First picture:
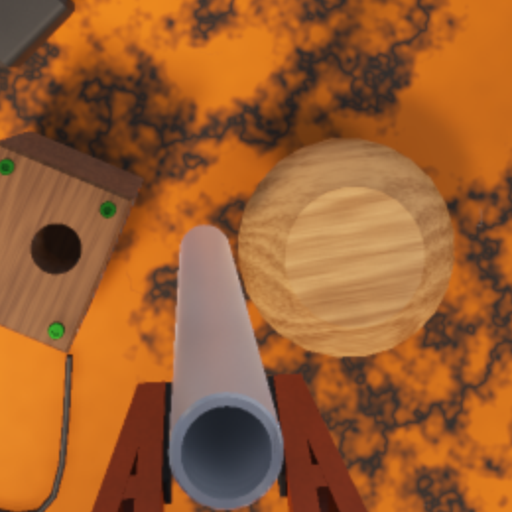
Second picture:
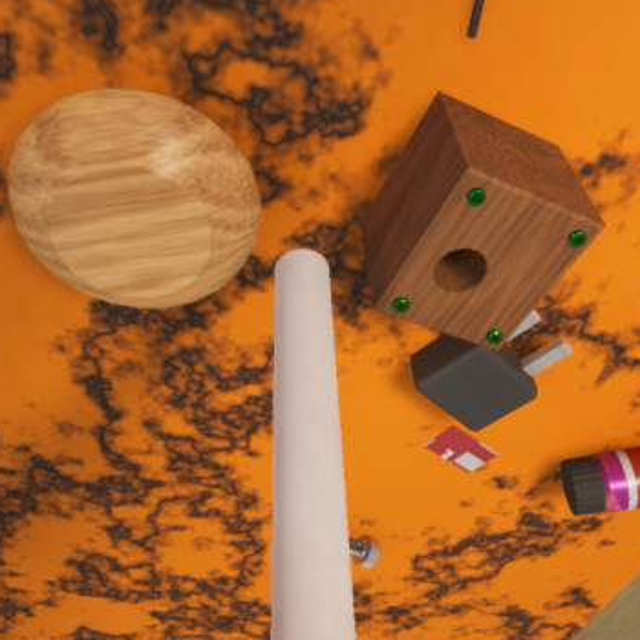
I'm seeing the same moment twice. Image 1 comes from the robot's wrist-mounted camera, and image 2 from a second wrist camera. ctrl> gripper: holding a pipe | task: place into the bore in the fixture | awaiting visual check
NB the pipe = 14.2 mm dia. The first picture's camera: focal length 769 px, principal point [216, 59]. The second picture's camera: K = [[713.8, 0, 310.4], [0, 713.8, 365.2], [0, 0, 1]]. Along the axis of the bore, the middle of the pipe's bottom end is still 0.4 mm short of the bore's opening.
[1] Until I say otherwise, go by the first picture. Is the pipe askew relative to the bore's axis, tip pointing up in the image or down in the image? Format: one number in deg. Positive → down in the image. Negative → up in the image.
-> 2

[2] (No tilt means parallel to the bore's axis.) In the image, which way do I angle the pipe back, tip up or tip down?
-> Tip up

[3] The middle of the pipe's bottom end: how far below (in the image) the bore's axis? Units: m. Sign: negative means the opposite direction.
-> 0.0005
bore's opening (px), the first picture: [56, 248]
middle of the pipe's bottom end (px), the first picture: [204, 250]
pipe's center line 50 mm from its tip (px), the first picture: [209, 295]
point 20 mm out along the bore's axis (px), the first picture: [41, 266]
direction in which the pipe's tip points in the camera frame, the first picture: [-0.04, 0.05, 1.00]
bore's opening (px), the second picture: [460, 271]
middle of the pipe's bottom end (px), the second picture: [301, 271]
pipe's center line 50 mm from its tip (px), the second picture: [306, 419]
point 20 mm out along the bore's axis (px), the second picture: [475, 320]
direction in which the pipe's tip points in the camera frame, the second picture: [-0.03, -0.72, 0.69]
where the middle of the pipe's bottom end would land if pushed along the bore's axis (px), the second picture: [301, 270]
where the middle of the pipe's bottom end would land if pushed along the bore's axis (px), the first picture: [204, 249]

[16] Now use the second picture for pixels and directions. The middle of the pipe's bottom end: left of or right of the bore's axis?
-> left

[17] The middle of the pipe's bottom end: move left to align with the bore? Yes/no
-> no

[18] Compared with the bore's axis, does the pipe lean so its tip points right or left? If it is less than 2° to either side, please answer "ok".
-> ok

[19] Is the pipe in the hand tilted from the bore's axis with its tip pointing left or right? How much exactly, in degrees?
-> right, 1°
